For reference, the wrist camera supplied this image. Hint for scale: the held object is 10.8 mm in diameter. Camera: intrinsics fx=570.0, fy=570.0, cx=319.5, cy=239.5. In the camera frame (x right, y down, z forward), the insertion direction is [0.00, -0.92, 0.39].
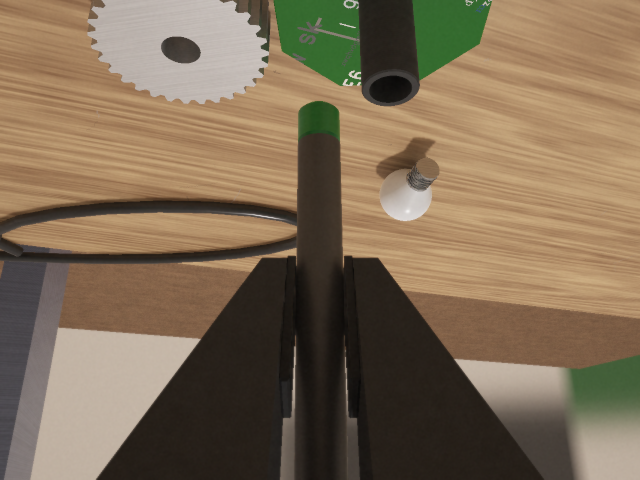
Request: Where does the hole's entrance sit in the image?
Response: [390, 89]
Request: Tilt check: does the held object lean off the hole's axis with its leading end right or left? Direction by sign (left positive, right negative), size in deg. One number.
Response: 0
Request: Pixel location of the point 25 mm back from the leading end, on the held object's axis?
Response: [319, 196]
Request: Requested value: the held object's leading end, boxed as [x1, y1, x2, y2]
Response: [302, 100, 335, 121]
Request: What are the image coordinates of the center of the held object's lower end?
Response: [318, 111]
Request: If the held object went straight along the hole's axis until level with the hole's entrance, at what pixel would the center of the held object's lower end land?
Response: [318, 78]
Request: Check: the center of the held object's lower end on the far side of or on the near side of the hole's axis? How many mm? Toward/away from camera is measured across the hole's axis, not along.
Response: Near side, 6 mm
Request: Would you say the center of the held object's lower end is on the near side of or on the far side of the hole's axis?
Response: Near side
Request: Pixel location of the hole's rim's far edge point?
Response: [389, 102]
